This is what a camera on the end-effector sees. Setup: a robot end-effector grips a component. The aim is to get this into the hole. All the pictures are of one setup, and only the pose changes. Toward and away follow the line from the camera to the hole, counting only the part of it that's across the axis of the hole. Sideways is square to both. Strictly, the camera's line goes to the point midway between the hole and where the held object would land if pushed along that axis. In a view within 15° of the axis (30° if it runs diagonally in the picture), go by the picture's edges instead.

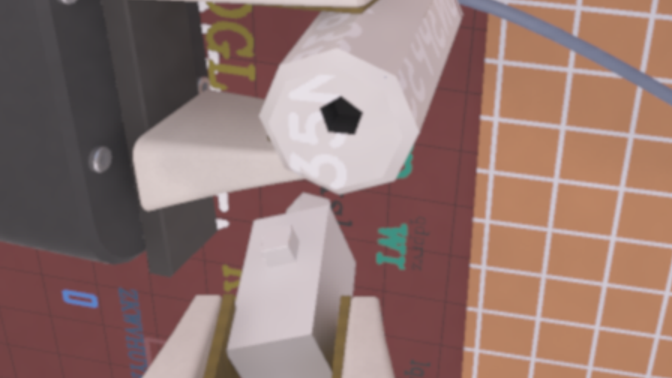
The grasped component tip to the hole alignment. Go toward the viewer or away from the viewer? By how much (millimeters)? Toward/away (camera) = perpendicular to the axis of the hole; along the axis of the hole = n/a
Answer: toward, 6 mm
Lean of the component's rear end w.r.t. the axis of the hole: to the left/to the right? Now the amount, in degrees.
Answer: right, 13°
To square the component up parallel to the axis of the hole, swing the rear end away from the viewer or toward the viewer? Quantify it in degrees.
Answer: toward, 5°
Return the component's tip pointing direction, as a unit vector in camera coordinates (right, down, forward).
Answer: [0.00, -0.56, 0.83]
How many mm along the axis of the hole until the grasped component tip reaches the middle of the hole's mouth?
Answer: 17 mm

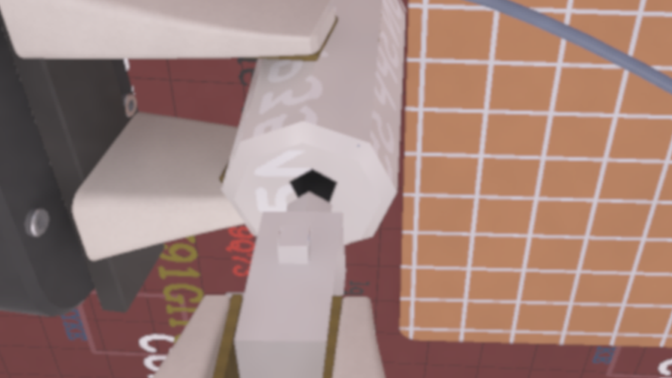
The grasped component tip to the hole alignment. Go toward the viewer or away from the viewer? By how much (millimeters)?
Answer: 0 mm
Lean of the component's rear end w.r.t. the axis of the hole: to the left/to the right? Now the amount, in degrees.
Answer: 0°
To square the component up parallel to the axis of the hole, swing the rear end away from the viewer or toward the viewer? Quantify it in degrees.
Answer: 0°
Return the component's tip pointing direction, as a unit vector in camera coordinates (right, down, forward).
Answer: [0.00, -0.56, 0.83]
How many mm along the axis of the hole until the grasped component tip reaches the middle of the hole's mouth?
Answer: 5 mm

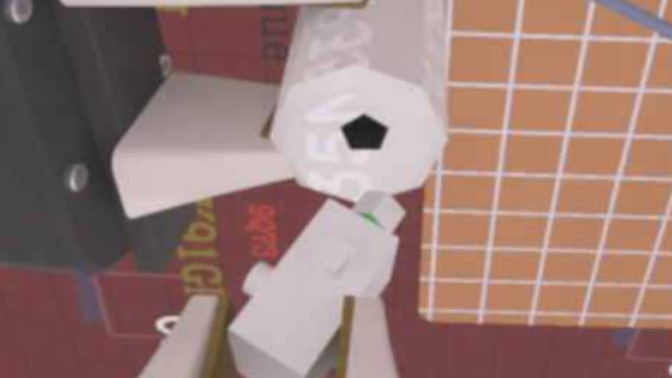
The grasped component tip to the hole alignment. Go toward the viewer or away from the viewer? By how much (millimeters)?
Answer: toward, 4 mm
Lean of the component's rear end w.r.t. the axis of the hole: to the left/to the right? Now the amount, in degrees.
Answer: left, 28°
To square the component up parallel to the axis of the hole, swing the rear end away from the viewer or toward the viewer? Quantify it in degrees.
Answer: toward, 14°
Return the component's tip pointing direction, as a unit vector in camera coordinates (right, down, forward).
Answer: [0.48, -0.62, 0.62]
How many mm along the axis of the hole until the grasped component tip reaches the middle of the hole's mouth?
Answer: 10 mm

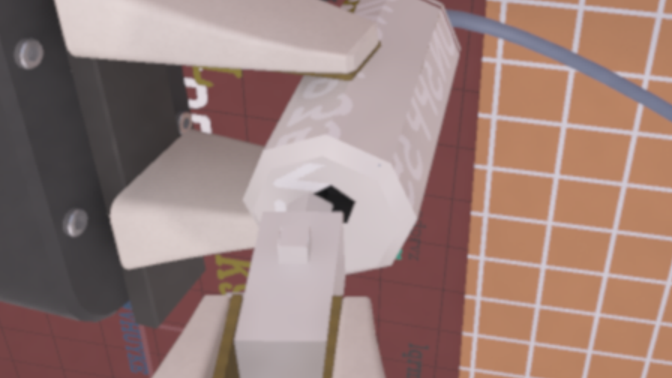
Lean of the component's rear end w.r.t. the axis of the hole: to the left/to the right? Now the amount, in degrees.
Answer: right, 10°
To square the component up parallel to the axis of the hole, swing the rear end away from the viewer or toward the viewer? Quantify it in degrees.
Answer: toward, 2°
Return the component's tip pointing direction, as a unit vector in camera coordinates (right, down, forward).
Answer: [0.00, -0.56, 0.83]
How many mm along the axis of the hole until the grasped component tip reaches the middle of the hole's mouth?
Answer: 2 mm

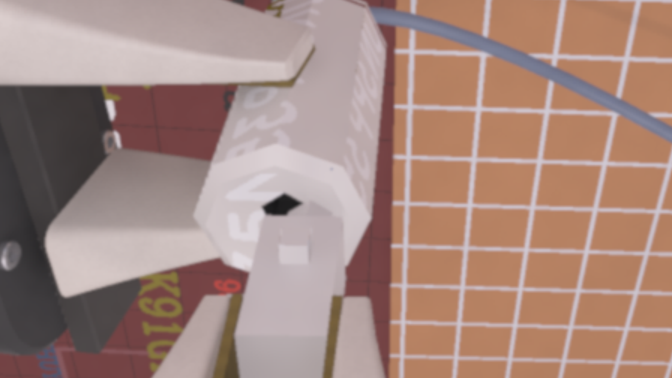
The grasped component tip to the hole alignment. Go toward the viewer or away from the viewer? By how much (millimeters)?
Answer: away, 1 mm
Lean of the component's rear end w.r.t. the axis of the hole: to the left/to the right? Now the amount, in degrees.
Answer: 0°
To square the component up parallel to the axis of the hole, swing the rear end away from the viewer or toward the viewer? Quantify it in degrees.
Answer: 0°
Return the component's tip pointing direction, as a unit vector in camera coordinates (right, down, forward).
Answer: [0.00, -0.50, 0.87]
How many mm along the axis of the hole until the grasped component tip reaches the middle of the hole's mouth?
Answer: 1 mm

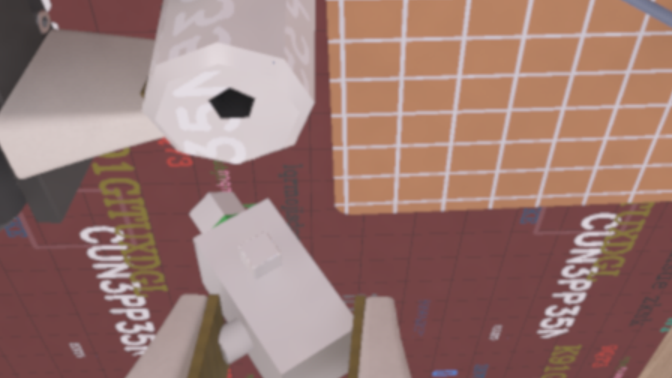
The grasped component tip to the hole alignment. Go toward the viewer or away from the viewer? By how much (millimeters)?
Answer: 0 mm
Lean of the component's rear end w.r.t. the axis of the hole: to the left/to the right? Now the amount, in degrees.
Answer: right, 32°
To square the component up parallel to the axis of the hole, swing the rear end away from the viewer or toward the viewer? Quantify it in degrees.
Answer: 0°
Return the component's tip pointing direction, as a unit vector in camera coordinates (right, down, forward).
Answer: [-0.60, -0.63, 0.50]
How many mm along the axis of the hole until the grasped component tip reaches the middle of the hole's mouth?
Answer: 20 mm

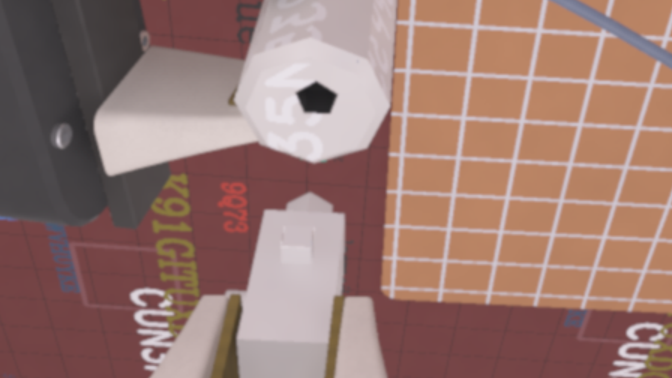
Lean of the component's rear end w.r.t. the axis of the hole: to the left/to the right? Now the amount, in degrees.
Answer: 0°
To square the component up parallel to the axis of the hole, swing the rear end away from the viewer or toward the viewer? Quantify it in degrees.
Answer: 0°
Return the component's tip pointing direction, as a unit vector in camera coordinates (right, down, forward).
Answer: [0.00, -0.56, 0.83]
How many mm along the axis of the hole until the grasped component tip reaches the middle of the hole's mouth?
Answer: 26 mm

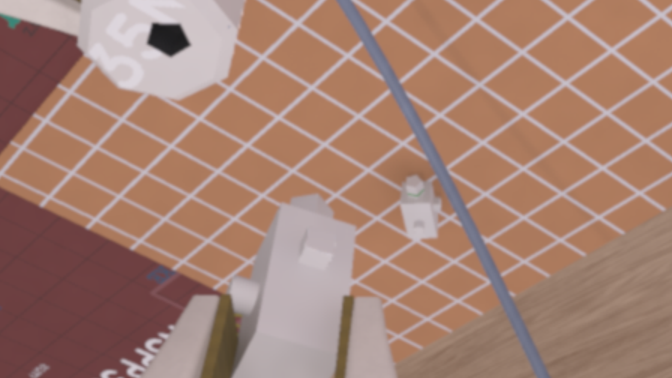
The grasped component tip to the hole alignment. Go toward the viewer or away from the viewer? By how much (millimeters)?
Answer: toward, 4 mm
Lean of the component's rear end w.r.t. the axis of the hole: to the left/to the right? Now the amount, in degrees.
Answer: left, 3°
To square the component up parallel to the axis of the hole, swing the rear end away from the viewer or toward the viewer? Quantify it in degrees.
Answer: away, 2°
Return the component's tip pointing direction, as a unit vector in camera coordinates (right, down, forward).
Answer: [0.00, -0.56, 0.83]
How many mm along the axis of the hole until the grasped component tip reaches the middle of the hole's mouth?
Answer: 28 mm
